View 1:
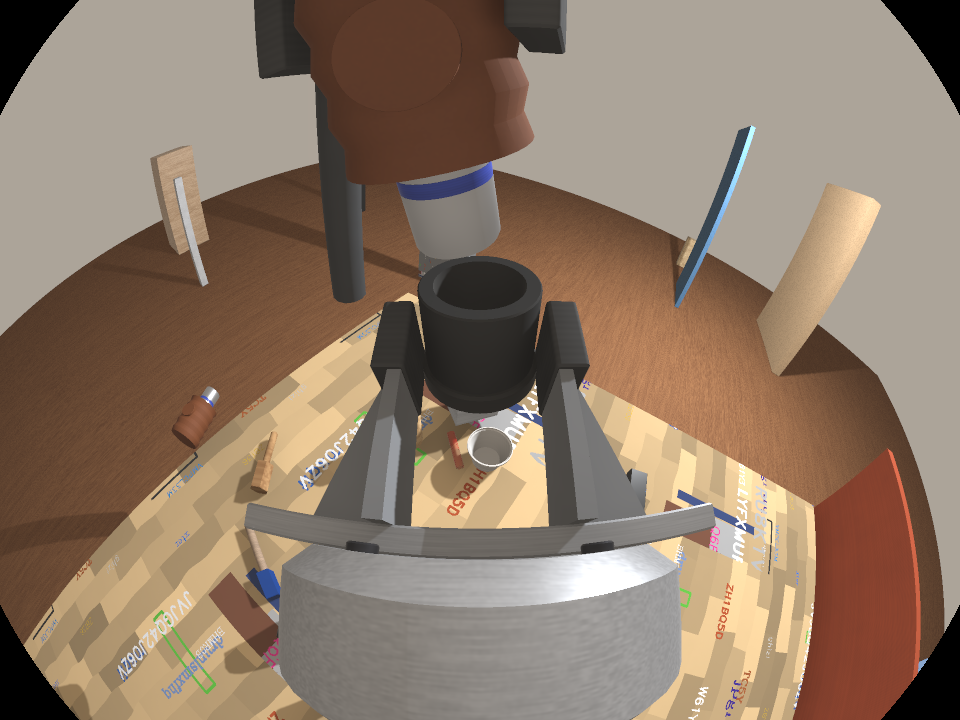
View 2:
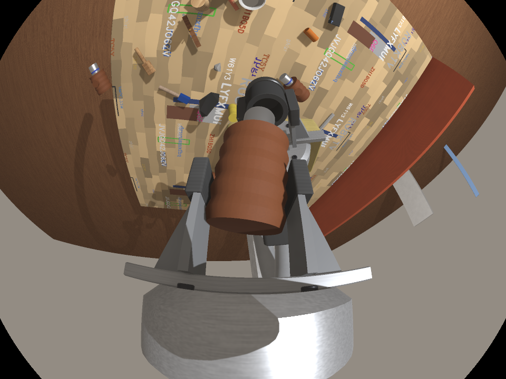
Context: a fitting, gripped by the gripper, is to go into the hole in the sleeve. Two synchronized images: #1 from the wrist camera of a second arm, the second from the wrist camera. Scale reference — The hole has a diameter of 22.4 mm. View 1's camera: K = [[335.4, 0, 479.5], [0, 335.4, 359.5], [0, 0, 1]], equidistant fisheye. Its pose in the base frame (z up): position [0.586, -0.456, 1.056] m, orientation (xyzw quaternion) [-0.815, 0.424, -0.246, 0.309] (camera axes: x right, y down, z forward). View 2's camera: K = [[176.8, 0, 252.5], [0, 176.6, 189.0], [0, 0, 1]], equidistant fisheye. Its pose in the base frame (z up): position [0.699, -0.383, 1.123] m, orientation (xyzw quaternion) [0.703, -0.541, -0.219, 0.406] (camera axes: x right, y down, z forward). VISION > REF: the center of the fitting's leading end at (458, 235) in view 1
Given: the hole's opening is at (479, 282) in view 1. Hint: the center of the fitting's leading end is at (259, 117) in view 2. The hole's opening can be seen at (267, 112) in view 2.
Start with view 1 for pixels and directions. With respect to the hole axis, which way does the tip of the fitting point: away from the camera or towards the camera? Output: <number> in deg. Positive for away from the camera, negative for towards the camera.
+8

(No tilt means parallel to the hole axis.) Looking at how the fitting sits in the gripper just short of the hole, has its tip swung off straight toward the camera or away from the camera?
Its tip has swung 8° away from the camera.
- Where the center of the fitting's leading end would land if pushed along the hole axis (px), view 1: (459, 275)
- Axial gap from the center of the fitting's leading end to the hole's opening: 10.7 mm
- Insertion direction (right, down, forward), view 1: [0.00, 0.72, 0.70]
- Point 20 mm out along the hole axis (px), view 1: (479, 202)
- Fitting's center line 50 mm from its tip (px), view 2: (249, 188)
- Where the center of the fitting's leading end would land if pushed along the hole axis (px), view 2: (259, 109)
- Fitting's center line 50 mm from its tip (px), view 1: (407, 13)

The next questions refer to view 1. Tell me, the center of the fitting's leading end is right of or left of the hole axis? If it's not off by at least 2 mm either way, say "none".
Left

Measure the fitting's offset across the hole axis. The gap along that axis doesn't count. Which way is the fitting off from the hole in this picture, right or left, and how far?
Left, 4.8 mm

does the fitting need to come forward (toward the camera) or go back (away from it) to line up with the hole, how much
forward, 3.6 mm

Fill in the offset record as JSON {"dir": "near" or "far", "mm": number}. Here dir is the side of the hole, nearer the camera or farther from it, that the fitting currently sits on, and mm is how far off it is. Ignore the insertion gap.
{"dir": "far", "mm": 3.6}

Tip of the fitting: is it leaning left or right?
Right.
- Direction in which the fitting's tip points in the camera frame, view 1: [0.15, 0.61, 0.78]
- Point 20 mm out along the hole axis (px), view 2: (269, 128)
